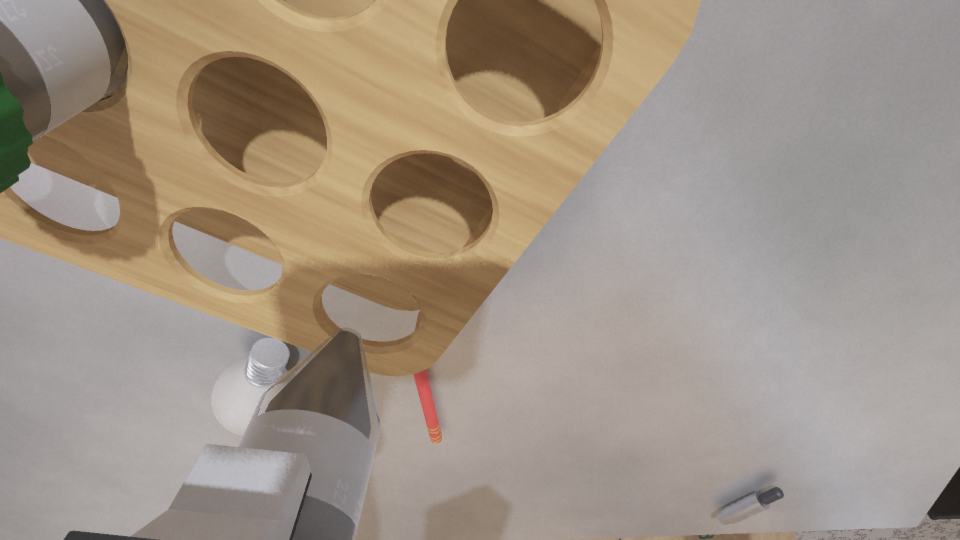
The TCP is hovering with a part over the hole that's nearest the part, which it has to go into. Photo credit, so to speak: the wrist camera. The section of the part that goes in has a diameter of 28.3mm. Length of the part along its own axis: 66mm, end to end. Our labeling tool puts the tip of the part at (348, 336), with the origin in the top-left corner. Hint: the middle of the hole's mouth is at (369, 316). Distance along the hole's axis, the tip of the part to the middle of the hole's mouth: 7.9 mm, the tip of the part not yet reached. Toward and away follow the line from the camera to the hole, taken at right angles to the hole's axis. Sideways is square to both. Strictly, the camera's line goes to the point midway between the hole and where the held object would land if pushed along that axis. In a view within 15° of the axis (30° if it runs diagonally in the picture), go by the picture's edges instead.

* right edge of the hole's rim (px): (418, 331)
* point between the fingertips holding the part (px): (283, 503)
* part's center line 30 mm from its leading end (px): (314, 435)
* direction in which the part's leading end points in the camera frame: [0.07, -0.66, 0.75]
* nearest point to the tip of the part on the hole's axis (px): (363, 337)
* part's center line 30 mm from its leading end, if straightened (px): (314, 435)
